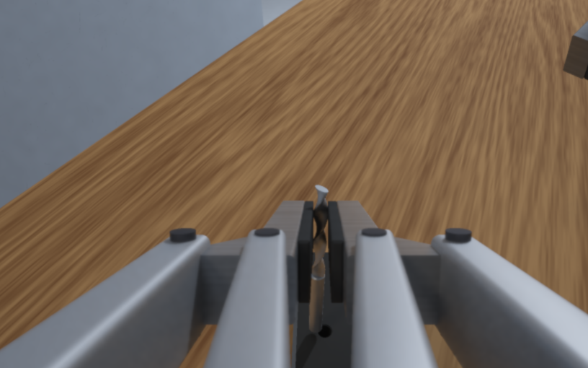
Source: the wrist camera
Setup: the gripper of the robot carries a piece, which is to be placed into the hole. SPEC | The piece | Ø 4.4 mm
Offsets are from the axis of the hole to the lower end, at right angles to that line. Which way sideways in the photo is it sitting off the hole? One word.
left

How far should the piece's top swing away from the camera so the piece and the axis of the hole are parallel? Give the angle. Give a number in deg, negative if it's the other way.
-4

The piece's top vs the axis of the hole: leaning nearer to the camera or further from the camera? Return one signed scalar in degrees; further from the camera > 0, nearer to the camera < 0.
4

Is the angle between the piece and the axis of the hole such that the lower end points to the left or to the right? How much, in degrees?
Left, 2°
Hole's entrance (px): [324, 331]
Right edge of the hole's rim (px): [331, 331]
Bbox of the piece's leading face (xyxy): [310, 323, 320, 332]
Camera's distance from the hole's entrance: 15.7 cm
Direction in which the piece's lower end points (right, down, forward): [-0.04, 0.81, 0.58]
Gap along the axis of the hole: 1.7 mm
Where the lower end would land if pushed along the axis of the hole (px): [315, 330]
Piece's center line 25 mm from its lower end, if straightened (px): [314, 280]
